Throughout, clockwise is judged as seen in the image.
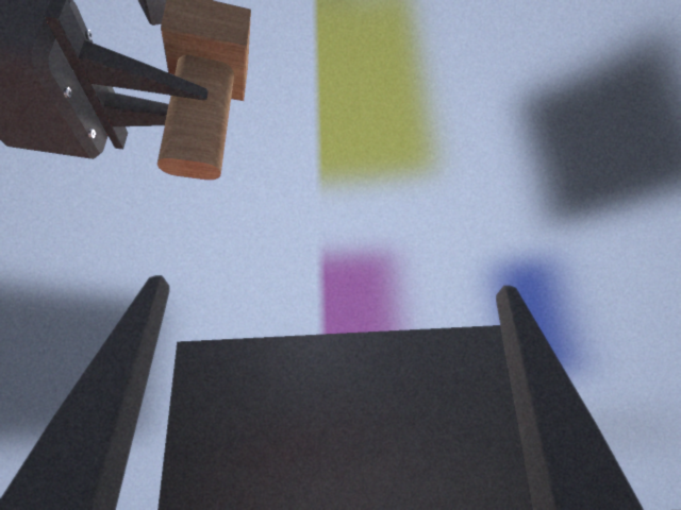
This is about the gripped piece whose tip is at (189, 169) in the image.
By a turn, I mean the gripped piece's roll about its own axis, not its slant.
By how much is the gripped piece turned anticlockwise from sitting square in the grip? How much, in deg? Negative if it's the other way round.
-3
